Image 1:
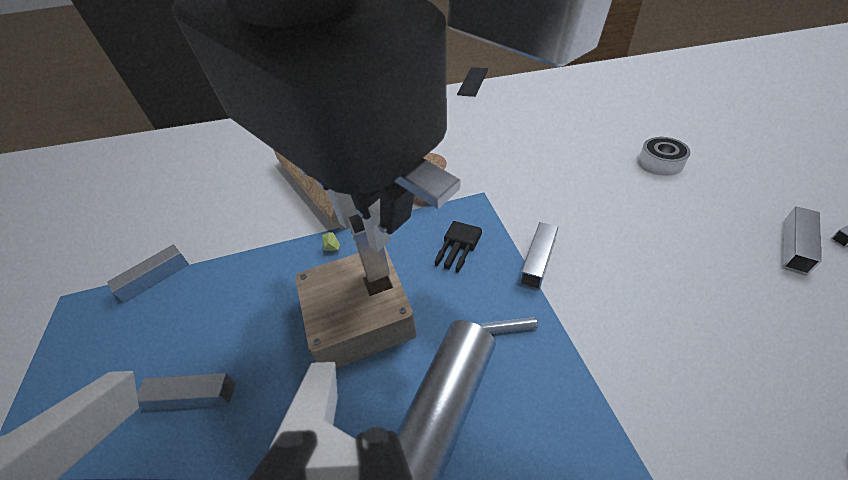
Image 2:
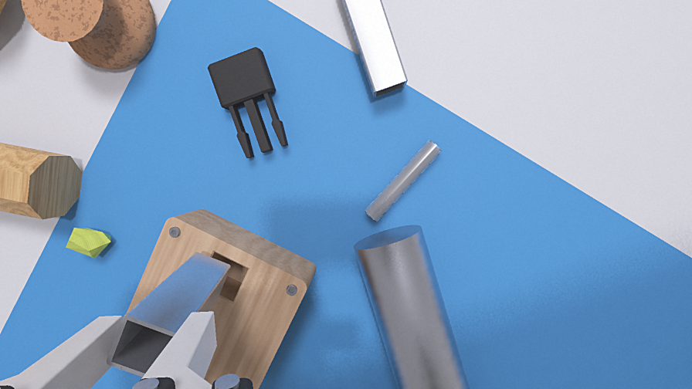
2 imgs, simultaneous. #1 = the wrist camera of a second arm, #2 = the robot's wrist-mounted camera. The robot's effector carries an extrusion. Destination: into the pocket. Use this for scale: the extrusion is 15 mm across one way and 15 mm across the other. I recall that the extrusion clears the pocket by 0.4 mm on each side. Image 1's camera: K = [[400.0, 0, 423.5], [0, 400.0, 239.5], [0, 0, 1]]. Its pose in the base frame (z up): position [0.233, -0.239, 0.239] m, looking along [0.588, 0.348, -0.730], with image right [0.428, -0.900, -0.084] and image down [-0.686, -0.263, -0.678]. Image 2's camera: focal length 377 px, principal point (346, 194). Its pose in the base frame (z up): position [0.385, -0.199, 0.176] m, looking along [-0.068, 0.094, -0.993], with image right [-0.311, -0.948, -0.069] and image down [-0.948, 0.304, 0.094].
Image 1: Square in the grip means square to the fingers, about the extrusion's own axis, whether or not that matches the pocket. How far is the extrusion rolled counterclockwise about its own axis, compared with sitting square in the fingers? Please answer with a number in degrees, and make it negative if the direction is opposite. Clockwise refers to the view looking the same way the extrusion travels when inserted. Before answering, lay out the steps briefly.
Across its tip, its midline runs from (365, 273) to (386, 265)
Square in the fingers, that would run from (367, 277) to (384, 262)
So it's rolled about 25° clockwise
Answer: -25

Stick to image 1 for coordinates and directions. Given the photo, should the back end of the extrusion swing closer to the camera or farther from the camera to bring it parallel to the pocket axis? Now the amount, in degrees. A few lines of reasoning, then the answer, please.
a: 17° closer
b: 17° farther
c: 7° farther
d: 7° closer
If it were straight, the extrusion would be seen about 40° from end-on
It's seen about 33° from end-on
Its back end leans 40 - 33 = 7° closer to the camera, so its tip points farther from the camera
Answer: c

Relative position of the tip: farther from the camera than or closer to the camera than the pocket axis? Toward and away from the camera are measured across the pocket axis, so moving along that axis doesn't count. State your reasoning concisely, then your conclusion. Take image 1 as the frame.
Image 1: tip at (376, 269), pocket at (377, 282)
Image 2: tip at (206, 275), pocket at (223, 277)
Let g be the gap along the axis, d the offset away from image 1's camera, and s the offset to the right in image 1
s ≈ 1.1 mm
In image 1 it looks 8.5 mm out along the axis: 0.62 g + 0.78 d = 8.5
In image 2 it looks -4.8 mm across the axis (down is positive): -0.93 d - 0.37 s = -4.8
Solving: g = 7.8 mm, d = 4.7 mm
Answer: Farther

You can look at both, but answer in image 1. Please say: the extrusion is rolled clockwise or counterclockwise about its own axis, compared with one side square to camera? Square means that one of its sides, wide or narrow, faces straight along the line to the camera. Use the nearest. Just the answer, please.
Counterclockwise
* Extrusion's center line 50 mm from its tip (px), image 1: (362, 223)
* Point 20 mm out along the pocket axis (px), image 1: (372, 263)
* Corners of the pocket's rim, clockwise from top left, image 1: (363, 277), (385, 270), (392, 287), (369, 295)
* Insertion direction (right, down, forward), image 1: [0.08, 0.68, 0.73]
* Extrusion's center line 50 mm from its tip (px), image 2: (145, 345)
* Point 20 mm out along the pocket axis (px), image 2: (201, 294)
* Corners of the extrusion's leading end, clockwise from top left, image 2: (195, 251), (231, 265), (217, 298), (181, 284)
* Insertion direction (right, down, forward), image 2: [0.07, -0.09, 0.99]
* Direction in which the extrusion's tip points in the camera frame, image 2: [-0.04, -0.16, 0.99]
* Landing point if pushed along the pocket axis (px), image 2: (214, 269)
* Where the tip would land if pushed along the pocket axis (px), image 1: (378, 276)
